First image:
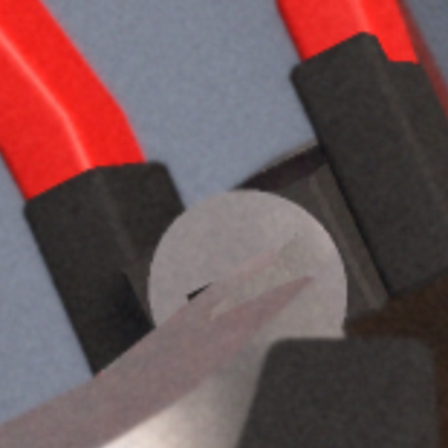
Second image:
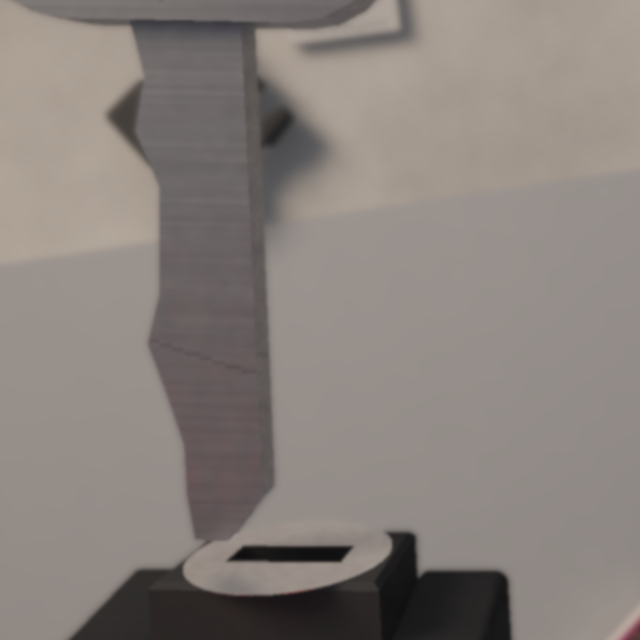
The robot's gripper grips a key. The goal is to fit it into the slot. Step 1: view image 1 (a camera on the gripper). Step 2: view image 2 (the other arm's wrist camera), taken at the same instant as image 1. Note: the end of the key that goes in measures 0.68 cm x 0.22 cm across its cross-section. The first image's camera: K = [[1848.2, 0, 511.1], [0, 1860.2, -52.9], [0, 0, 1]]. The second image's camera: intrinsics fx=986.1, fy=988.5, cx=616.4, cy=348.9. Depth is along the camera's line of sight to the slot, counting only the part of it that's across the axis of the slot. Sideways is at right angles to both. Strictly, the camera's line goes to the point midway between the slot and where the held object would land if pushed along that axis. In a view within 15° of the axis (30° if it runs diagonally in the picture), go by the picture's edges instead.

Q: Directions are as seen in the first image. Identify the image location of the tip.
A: (293, 254)
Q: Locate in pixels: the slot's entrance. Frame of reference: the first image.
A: (247, 291)
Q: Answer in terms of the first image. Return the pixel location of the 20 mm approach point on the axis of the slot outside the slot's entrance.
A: (157, 380)
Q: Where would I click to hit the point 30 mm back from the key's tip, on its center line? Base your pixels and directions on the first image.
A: (131, 395)
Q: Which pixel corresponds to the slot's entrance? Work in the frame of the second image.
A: (290, 554)
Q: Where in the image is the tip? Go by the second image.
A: (218, 534)
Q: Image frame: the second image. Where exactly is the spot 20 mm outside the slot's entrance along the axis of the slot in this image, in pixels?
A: (268, 242)
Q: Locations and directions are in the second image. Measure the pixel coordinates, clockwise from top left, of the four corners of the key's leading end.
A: (194, 540), (209, 527), (241, 528), (226, 541)
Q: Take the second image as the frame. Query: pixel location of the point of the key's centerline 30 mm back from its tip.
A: (191, 40)
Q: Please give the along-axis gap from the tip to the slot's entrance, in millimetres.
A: 1.7 mm
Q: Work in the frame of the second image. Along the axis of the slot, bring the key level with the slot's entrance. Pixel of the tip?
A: (220, 559)
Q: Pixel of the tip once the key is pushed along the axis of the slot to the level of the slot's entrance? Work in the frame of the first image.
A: (299, 248)
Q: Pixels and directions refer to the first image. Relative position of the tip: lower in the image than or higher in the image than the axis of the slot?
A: higher
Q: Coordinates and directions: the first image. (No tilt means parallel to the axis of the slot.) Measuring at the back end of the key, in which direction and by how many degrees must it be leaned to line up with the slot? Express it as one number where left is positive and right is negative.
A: -2°
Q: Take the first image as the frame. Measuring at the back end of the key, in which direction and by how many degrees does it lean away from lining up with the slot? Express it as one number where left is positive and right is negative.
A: +2°
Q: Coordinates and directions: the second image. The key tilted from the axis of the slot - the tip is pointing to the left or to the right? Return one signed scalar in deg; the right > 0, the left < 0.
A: -1
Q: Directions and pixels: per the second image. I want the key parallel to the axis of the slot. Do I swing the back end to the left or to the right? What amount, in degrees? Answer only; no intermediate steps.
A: left, 1°
